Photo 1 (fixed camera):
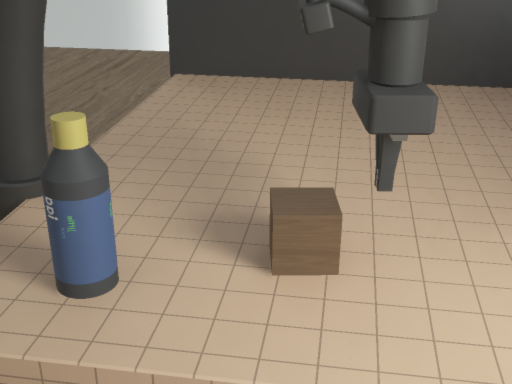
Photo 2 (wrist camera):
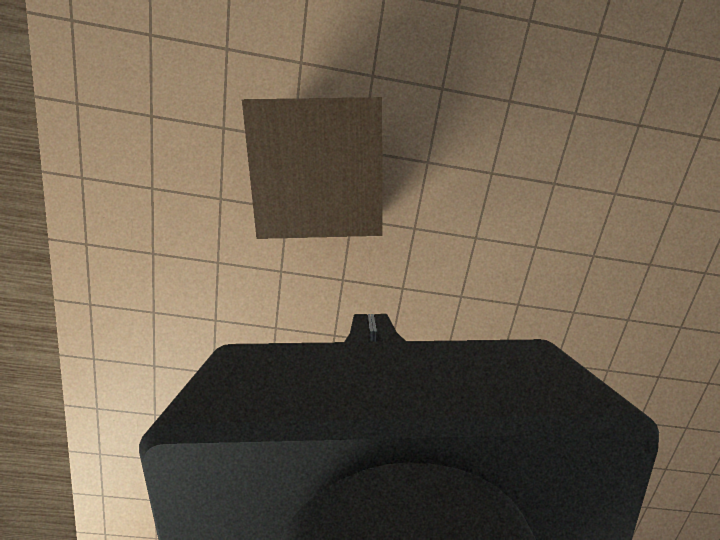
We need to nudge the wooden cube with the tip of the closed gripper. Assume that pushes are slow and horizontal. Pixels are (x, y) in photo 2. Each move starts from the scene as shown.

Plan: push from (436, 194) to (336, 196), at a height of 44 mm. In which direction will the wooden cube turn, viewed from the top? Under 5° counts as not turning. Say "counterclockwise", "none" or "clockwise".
clockwise

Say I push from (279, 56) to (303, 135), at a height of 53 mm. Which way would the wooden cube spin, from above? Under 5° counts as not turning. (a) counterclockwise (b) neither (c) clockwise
b

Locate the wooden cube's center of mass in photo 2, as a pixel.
(322, 174)

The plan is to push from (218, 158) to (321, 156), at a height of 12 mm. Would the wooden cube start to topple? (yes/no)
no

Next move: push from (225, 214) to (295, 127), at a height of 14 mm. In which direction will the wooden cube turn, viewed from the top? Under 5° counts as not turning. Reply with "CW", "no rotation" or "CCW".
CW

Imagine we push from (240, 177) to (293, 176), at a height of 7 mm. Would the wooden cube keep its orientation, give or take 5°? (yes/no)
yes

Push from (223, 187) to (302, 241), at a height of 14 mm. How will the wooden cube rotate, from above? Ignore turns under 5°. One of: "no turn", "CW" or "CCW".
CCW

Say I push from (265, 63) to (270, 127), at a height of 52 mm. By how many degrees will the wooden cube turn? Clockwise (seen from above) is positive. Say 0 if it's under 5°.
-10

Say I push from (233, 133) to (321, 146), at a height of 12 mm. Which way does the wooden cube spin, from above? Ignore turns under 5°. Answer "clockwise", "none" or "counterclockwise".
clockwise

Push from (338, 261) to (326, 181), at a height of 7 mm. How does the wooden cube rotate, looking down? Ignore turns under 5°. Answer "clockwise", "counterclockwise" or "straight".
straight

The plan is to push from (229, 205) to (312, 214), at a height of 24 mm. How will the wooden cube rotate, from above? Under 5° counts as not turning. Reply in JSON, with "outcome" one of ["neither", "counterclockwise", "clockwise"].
{"outcome": "counterclockwise"}
